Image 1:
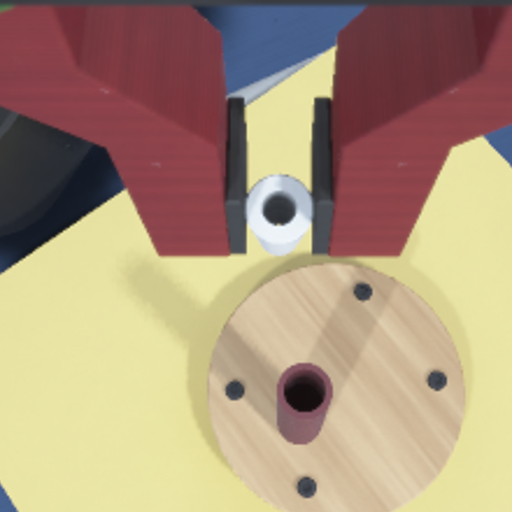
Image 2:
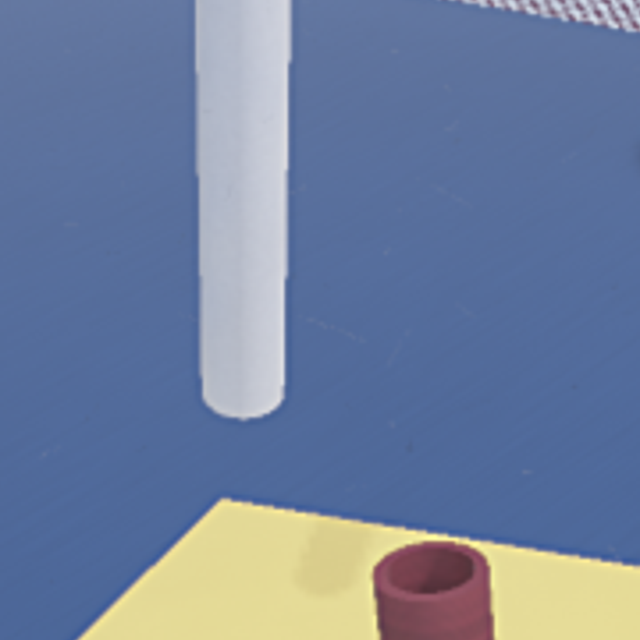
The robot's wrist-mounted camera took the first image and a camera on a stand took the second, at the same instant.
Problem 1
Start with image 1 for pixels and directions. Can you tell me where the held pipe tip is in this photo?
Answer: (278, 235)
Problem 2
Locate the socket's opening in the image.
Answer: (304, 390)
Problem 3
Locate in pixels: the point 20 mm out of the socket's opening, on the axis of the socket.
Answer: (307, 374)
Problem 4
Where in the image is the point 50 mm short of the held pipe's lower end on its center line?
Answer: (279, 222)
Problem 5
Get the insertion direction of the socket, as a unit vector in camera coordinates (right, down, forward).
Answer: [0.00, 0.37, 0.93]
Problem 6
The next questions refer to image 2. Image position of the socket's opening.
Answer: (430, 570)
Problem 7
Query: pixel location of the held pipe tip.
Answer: (242, 391)
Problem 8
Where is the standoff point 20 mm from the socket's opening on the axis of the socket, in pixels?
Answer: (415, 396)
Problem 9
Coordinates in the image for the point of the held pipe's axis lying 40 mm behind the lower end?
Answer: (242, 80)
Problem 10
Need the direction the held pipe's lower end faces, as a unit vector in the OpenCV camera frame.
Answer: [-0.06, 0.67, 0.74]
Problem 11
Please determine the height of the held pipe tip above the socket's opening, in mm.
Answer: 9.0 mm
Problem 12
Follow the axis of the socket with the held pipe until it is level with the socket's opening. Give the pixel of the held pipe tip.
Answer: (252, 463)
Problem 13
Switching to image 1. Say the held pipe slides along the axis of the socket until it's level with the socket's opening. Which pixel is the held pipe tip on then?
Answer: (278, 248)
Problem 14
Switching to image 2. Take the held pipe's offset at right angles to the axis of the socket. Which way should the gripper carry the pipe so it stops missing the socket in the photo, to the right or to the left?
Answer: It should carry it to the right.
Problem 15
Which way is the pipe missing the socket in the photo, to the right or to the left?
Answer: It's missing it to the left.
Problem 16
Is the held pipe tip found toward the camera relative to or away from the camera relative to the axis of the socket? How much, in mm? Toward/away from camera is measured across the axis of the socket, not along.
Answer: away, 27.6 mm
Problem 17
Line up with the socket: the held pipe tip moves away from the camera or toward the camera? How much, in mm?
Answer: toward, 27.6 mm
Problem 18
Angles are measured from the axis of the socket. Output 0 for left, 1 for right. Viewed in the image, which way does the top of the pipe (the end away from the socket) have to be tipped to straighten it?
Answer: 0
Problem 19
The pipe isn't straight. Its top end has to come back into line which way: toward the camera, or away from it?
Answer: away
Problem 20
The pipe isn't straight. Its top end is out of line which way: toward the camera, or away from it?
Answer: toward
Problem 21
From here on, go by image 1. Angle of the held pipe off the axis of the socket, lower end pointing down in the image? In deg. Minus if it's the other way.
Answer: -16
